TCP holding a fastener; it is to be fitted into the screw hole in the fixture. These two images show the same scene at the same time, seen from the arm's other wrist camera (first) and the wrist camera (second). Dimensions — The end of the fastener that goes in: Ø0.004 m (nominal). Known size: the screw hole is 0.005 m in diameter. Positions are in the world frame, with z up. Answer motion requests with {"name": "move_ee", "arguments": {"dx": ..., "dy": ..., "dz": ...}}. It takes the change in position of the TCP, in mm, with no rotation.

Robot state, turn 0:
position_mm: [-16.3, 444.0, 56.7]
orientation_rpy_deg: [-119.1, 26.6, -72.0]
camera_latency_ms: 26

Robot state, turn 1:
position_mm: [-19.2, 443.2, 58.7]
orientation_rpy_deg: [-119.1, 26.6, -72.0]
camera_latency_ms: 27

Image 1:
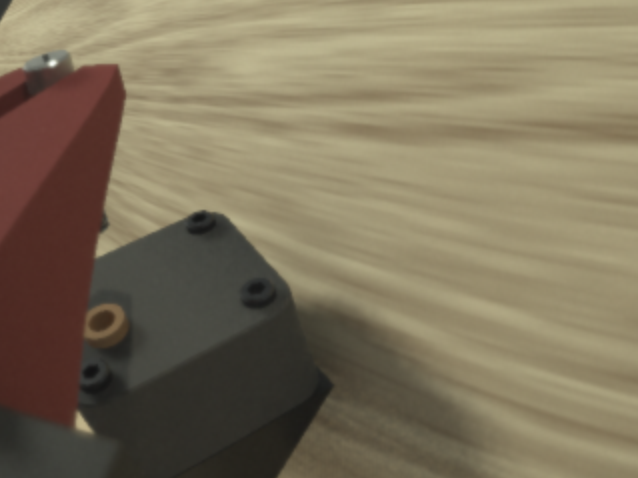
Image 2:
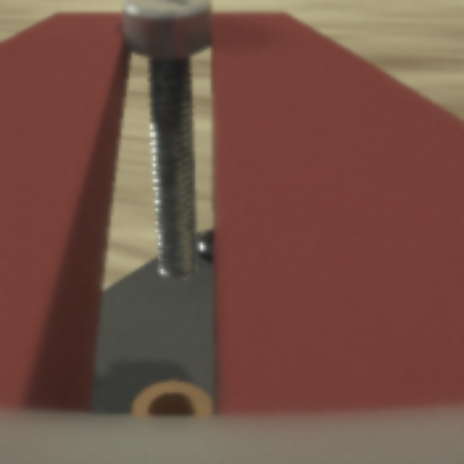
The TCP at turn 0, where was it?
[-16.3, 444.0, 56.7]
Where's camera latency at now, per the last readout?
27 ms
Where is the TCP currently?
[-19.2, 443.2, 58.7]
